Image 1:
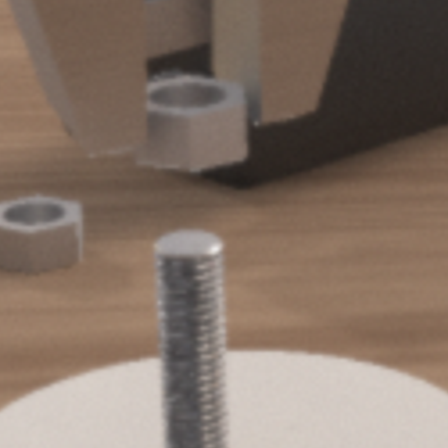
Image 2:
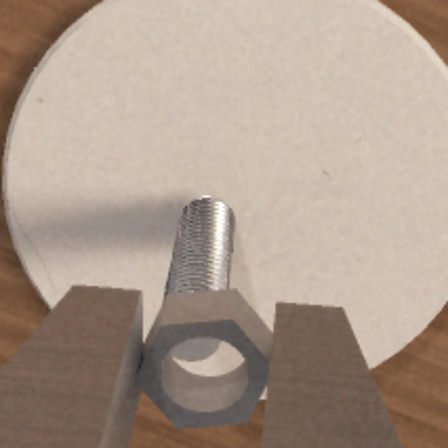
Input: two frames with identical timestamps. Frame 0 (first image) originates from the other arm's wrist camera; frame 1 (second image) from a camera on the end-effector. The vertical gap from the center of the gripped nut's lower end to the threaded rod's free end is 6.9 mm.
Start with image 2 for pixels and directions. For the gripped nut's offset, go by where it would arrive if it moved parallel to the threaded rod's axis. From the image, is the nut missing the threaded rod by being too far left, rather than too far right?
No
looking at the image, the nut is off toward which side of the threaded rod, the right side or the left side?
the right side
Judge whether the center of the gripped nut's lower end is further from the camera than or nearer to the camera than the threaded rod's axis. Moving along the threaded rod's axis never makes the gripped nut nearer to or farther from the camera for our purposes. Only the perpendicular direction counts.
Nearer
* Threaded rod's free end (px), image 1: (188, 242)
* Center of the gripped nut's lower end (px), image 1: (190, 150)
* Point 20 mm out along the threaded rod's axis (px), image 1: (179, 21)
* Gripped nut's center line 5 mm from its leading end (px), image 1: (187, 96)
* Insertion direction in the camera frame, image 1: [-0.03, 0.93, 0.36]
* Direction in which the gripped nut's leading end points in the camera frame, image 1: [-0.03, 0.93, 0.36]
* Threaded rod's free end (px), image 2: (190, 334)
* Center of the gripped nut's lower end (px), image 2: (209, 340)
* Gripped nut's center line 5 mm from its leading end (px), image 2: (204, 374)
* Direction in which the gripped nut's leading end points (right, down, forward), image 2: [-0.03, -0.40, 0.92]
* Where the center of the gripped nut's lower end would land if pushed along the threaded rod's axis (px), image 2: (214, 298)
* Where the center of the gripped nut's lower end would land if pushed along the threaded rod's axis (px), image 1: (192, 224)
